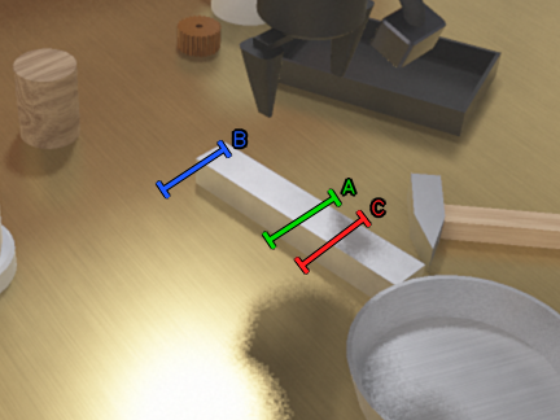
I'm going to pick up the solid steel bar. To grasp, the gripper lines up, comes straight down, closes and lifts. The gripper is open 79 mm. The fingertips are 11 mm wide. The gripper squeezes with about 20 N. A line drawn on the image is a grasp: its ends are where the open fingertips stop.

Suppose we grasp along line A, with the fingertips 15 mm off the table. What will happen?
It's held firmly, and lifts cleanly.
